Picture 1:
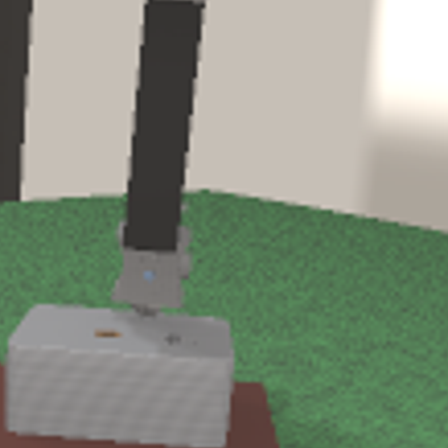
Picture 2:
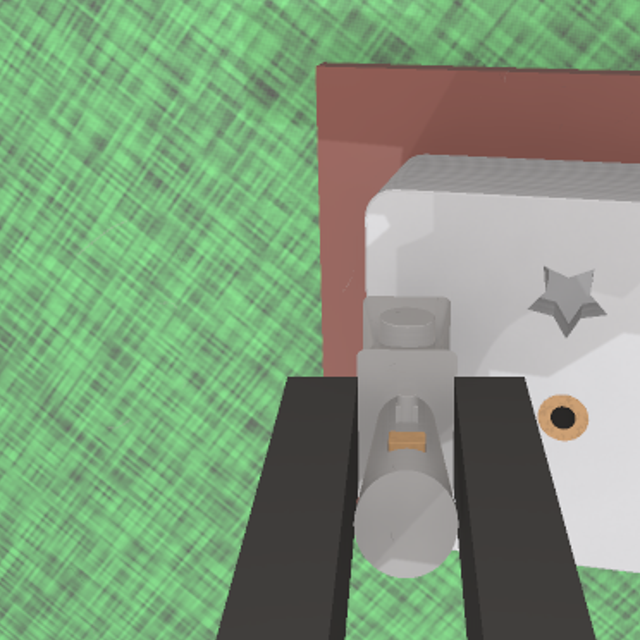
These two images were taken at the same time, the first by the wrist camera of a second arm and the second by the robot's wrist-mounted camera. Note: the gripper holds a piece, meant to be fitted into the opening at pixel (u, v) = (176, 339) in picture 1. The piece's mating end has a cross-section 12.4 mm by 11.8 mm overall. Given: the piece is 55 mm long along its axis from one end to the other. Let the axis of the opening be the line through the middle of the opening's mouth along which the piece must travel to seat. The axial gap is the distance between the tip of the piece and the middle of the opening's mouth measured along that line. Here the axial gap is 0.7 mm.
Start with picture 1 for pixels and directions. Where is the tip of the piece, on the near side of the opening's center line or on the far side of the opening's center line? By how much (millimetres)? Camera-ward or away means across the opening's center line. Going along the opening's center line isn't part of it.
27 mm to the far side
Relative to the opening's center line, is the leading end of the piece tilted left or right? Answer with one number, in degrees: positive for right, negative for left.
-1
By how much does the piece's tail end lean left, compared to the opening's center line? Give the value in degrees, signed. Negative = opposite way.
-1
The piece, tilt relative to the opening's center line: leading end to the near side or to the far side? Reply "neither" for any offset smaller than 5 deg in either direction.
far side
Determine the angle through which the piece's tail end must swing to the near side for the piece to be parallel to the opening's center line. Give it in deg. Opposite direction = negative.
-12
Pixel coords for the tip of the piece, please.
(146, 314)
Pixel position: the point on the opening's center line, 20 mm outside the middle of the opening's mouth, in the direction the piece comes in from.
(182, 274)
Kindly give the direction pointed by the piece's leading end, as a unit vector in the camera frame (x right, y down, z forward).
[-0.10, 0.85, 0.52]
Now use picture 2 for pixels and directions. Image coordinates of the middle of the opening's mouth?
(567, 299)
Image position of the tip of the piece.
(406, 348)
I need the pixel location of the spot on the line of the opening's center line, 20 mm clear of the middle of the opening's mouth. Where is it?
(558, 348)
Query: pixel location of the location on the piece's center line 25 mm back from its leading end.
(406, 413)
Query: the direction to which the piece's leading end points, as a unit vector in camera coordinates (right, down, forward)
[0.00, -0.23, 0.97]
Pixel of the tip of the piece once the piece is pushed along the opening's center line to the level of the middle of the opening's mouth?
(406, 346)
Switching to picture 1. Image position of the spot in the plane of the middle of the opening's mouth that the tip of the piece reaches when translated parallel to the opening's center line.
(146, 316)
